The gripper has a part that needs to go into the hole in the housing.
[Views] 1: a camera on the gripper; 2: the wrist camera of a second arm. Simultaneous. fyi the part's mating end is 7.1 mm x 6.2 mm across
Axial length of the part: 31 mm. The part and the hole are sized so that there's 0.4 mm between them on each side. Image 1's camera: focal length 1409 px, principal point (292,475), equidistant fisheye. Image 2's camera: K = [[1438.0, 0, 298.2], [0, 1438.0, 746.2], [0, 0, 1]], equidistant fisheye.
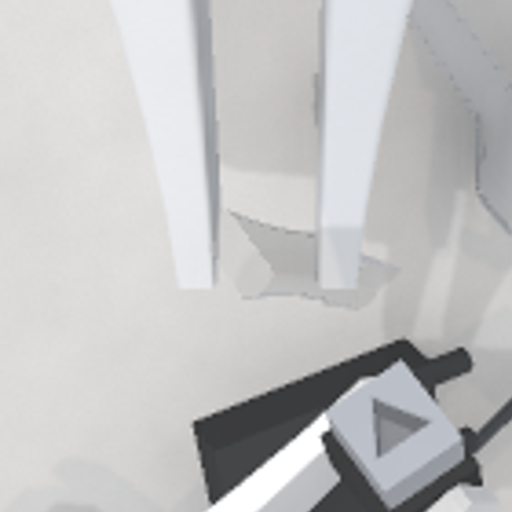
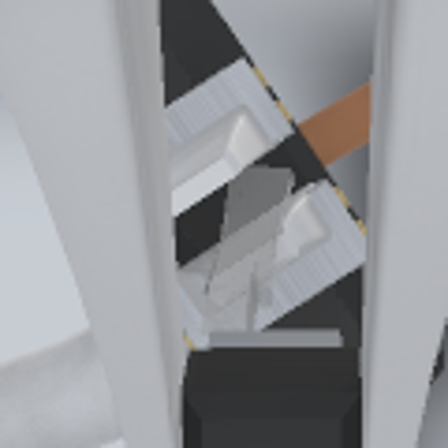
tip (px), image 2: (231,334)
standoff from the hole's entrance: 0.0284 m
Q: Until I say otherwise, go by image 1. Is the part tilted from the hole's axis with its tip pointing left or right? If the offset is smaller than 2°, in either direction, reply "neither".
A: right
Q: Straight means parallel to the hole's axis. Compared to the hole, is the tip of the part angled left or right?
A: Right.
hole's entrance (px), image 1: (393,424)
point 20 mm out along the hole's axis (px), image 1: (378,364)
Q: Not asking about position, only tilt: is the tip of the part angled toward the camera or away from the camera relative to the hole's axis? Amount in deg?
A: away, 17°
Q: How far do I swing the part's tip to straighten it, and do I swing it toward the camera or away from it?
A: 17°, toward the camera
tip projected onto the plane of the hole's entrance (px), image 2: (220,418)
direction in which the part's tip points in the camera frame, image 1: [0.46, -0.06, 0.89]
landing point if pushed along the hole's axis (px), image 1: (393,372)
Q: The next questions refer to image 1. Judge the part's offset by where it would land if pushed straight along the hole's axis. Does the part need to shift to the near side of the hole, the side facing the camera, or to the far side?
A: near
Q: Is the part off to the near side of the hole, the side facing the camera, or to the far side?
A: far
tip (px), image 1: (371,276)
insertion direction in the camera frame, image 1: [0.15, 0.32, 0.93]
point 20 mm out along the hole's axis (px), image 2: (277,324)
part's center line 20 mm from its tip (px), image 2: (250,229)
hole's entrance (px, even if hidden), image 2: (275,383)
